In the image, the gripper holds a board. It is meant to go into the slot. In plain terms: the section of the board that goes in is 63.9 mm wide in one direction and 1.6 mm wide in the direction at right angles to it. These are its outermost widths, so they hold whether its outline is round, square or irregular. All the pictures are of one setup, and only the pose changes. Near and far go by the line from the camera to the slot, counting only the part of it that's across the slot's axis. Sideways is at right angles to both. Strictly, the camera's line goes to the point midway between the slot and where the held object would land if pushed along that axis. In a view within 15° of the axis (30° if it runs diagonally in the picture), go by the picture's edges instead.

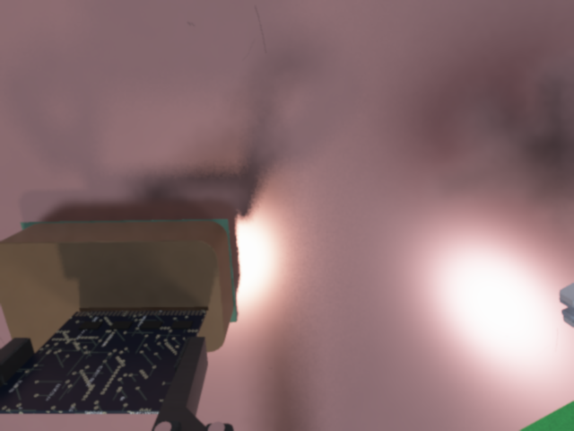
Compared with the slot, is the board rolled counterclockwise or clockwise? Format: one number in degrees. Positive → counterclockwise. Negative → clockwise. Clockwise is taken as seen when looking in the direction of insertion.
0.0
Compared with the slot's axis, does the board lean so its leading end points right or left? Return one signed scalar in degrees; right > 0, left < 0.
0.0
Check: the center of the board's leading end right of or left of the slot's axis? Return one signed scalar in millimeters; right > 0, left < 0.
0.0
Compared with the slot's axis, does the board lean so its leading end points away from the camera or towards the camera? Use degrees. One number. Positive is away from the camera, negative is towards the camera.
0.0
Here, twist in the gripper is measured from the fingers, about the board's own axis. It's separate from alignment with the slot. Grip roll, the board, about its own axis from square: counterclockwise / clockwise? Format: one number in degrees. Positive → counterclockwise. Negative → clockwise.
0.0
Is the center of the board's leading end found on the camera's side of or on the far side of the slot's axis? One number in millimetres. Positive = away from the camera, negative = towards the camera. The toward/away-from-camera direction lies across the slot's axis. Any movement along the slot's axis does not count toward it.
0.0
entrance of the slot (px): [143, 309]
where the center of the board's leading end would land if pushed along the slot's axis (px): [143, 309]

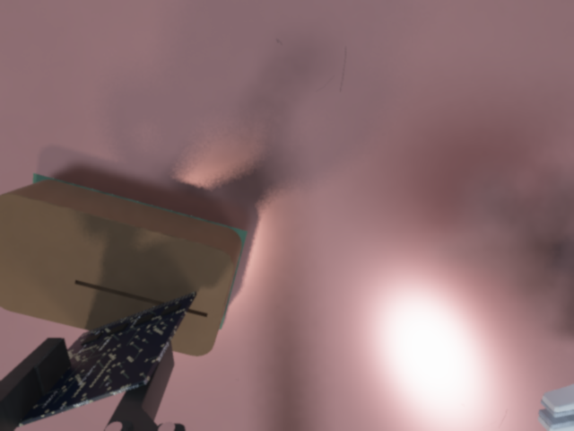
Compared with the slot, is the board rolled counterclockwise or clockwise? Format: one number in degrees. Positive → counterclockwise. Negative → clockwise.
38.8
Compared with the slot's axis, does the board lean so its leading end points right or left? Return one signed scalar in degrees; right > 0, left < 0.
2.1
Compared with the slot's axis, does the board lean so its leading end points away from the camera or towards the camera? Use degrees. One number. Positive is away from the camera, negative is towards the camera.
0.7
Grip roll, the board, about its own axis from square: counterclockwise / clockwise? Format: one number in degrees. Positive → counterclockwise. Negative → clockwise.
21.5
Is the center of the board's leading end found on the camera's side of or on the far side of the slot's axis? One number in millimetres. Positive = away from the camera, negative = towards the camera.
8.0
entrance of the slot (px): [142, 298]
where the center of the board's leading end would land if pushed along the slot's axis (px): [139, 313]

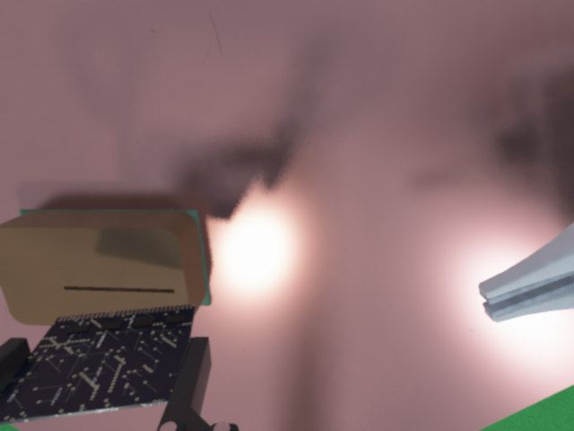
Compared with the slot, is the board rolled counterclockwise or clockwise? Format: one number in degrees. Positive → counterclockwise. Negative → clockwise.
-0.5
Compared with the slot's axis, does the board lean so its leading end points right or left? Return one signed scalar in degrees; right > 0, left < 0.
-9.9
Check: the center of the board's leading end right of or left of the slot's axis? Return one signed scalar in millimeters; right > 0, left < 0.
11.6
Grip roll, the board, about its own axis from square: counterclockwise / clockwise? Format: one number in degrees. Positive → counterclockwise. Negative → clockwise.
0.0
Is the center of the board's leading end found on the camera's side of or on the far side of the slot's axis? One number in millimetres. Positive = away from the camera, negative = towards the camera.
-14.2
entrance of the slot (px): [118, 289]
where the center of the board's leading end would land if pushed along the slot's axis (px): [149, 288]

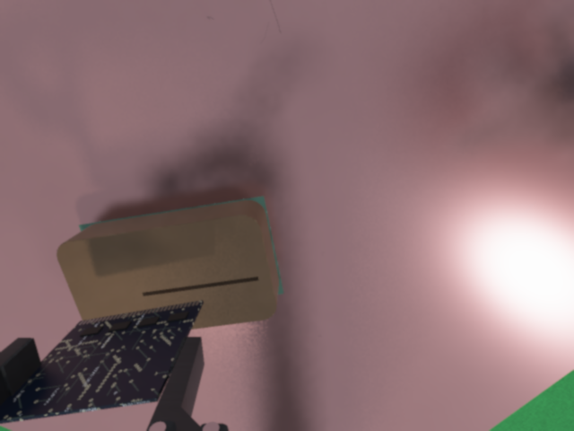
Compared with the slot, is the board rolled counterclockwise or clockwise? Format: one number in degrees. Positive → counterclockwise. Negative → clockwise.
2.5
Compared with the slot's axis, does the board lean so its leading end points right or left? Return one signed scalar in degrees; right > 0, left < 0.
0.4
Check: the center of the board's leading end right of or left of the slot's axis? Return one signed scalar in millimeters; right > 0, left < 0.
-18.7
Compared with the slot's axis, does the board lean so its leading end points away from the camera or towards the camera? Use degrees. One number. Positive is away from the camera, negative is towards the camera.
-0.5
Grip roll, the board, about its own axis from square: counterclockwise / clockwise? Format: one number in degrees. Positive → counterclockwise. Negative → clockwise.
10.8
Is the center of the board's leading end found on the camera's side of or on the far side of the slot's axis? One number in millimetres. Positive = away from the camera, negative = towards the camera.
14.8
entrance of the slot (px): [199, 286]
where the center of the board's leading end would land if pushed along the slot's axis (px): [156, 289]

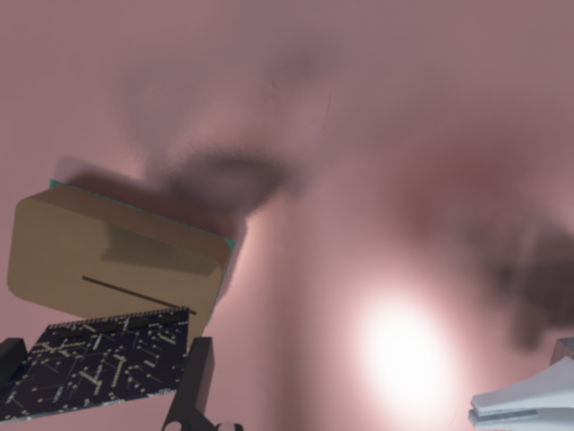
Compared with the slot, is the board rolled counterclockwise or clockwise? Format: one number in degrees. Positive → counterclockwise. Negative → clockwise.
21.3
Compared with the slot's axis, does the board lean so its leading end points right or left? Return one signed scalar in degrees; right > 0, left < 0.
-9.2
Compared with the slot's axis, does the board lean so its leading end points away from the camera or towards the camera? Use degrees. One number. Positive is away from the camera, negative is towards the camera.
11.5
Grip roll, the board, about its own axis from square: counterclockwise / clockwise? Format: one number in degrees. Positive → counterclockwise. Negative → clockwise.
0.4
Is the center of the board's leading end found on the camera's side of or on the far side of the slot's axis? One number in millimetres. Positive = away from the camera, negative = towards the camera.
-3.2
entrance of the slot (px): [140, 295]
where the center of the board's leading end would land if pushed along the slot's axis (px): [141, 290]

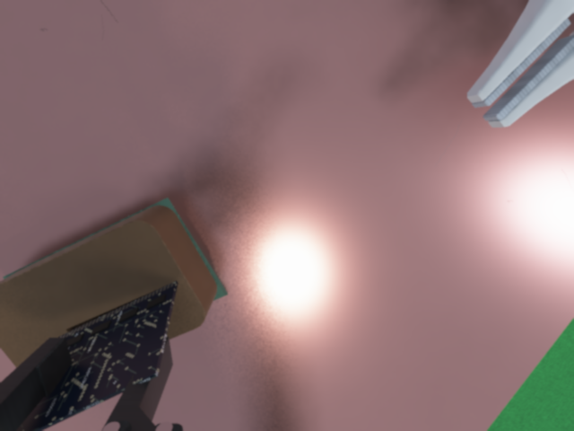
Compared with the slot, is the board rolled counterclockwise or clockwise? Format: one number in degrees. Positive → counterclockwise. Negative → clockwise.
-1.3
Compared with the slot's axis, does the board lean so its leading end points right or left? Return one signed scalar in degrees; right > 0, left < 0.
-11.6
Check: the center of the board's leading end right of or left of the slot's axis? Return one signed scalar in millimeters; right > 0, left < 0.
0.1
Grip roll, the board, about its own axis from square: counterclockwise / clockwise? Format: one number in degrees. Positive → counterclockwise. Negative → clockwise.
22.5
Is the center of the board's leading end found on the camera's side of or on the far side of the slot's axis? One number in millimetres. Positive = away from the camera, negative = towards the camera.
-3.3
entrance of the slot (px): [119, 308]
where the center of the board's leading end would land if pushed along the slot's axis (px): [123, 304]

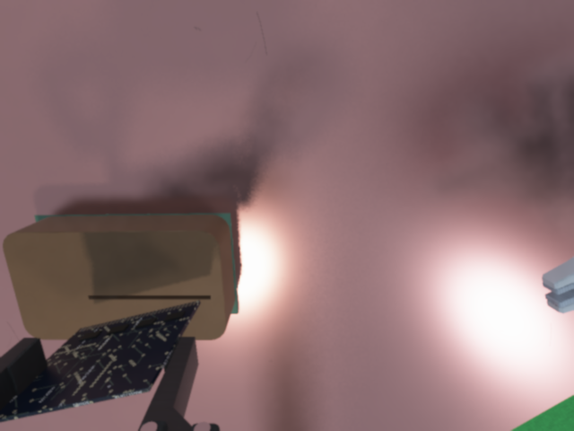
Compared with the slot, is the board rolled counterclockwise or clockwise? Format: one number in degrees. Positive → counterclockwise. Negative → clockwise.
14.5
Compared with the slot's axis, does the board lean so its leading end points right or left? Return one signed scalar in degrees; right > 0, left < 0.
2.1
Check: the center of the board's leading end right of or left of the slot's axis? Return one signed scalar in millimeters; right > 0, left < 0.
1.8
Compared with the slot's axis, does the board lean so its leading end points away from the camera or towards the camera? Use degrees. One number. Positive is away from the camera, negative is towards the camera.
1.0
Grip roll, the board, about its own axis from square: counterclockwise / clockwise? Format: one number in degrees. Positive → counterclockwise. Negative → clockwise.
14.4
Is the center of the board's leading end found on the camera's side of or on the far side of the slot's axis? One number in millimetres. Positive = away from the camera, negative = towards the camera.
2.7
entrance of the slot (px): [149, 297]
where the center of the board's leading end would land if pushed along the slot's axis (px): [149, 302]
